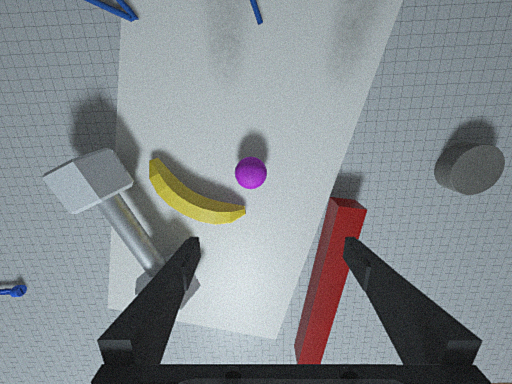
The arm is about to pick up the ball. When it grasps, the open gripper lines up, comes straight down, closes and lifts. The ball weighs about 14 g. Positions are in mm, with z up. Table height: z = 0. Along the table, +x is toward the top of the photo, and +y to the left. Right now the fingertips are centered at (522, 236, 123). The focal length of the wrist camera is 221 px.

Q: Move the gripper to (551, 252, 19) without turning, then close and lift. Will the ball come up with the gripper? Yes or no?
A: Yes

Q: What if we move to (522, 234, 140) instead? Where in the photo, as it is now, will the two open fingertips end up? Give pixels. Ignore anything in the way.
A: (197, 262) and (358, 262)

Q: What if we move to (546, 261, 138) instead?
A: (148, 224) and (315, 224)
